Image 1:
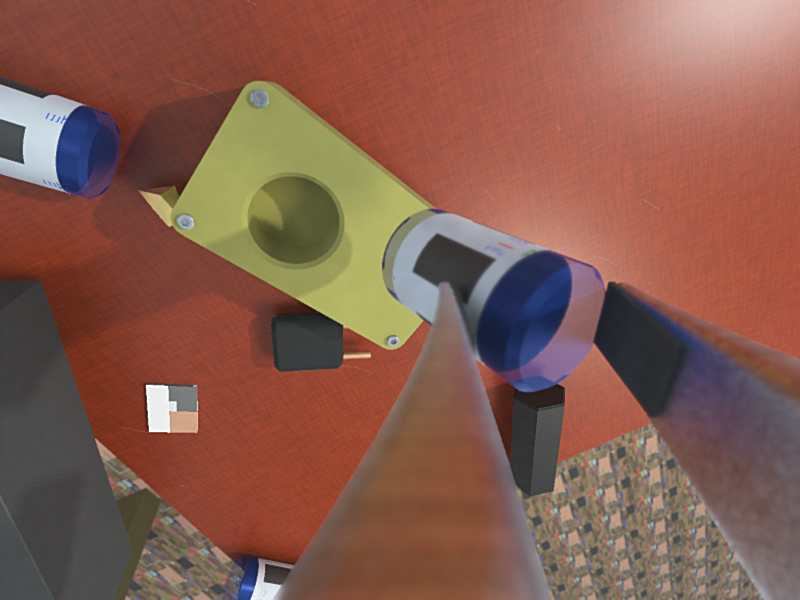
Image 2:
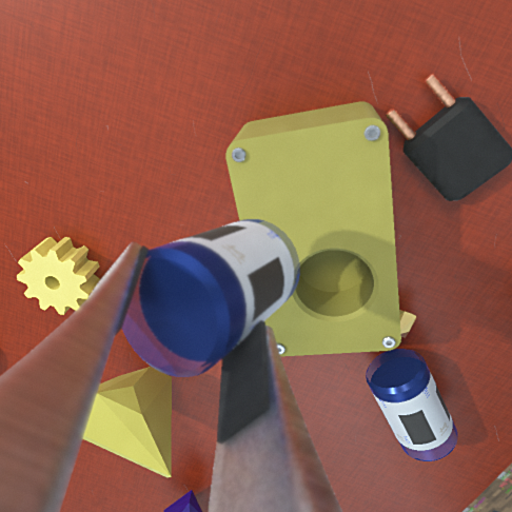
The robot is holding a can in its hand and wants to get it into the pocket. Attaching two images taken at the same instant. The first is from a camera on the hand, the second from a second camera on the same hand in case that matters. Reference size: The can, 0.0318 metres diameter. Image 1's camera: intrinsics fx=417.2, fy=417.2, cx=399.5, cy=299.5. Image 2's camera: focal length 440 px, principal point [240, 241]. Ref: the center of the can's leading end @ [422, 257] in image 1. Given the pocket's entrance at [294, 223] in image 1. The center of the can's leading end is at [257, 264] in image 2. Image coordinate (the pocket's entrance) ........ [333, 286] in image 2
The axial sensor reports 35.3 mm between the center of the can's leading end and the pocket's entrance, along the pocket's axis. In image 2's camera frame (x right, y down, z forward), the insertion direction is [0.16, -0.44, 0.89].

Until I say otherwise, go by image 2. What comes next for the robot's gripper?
Swing the can's tail end 16° to the right and 14° further from the camera, pivoting on its leading end. Move the can 30 mm to the right and 28 mm further from the camera. Then slide it straight in.
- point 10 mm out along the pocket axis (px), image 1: [293, 231]
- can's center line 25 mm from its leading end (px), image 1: [474, 285]
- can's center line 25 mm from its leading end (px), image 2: [223, 283]
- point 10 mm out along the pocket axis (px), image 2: [334, 299]
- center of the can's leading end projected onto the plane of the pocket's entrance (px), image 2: [267, 222]
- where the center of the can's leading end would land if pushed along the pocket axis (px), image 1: [401, 224]
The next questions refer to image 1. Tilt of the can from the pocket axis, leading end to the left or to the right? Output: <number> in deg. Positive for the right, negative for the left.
-21
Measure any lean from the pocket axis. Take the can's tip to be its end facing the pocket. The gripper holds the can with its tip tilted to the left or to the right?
The tip is tilted to the left.
